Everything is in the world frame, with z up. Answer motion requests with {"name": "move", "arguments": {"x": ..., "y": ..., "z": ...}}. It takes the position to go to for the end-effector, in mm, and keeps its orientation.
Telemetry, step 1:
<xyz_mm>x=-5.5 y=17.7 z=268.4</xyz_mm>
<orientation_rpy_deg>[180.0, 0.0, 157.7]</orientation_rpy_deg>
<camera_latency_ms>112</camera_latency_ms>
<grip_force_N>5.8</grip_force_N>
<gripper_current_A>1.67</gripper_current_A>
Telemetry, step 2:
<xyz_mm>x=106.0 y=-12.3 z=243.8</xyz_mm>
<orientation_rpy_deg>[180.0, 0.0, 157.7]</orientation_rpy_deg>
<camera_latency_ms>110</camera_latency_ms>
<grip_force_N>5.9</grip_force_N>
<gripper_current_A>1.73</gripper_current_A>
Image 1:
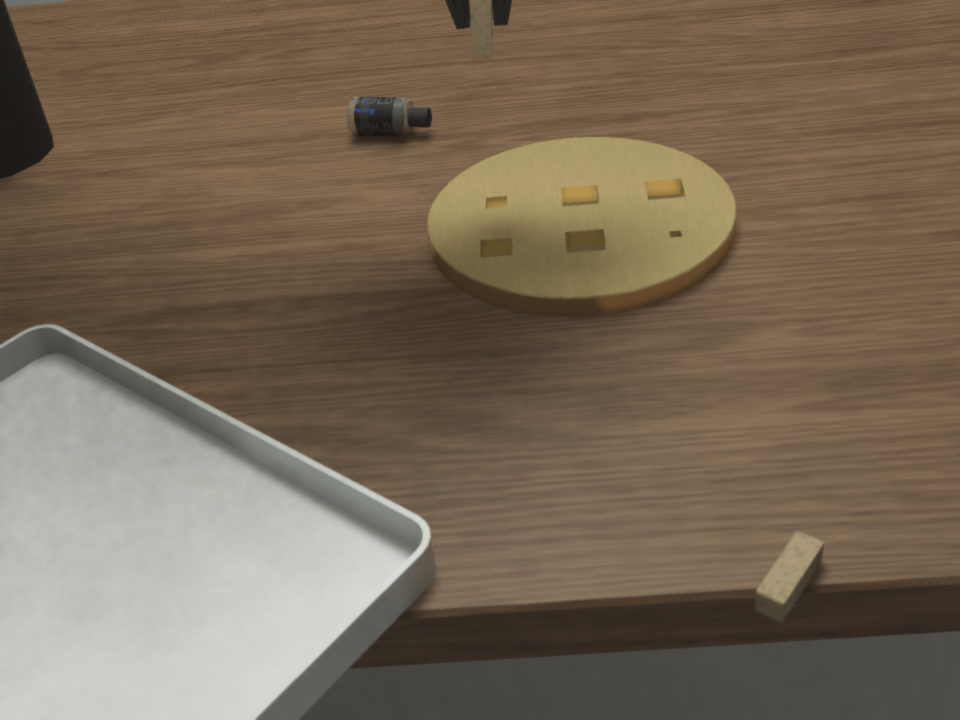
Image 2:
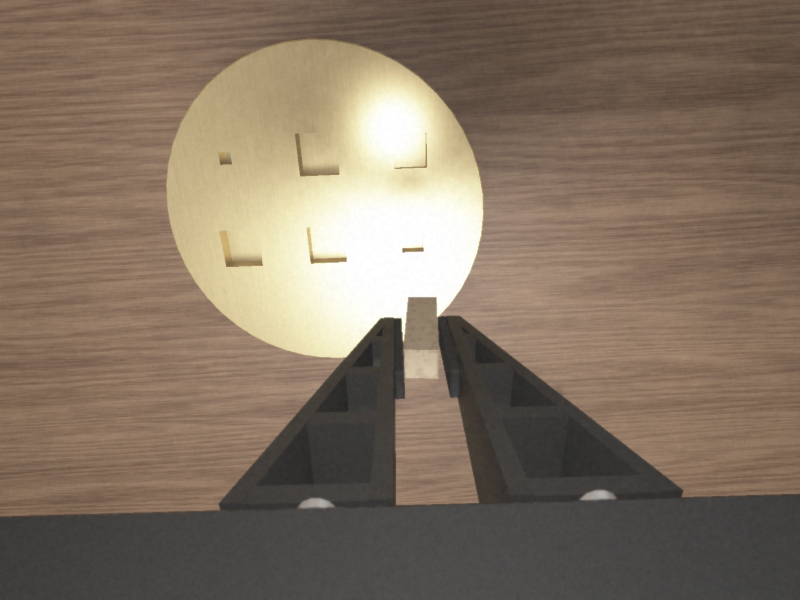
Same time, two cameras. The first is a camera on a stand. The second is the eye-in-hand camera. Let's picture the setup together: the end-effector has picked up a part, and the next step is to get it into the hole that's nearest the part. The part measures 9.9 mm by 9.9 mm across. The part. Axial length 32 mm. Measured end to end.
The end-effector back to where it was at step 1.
{"name": "move", "arguments": {"x": -5.5, "y": 17.7, "z": 268.4}}
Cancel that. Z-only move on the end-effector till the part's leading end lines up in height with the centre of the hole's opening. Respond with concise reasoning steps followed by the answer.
Now at x=106.0 y=-12.3 z=243.8
Move by x=0.0 y=0.0 z=-79.0
x: 106.0 + 0.0 = 106.0
y: -12.3 + 0.0 = -12.3
z: 243.8 - 79.0 = 164.8
Answer: {"name": "move", "arguments": {"x": 106.0, "y": -12.3, "z": 164.8}}
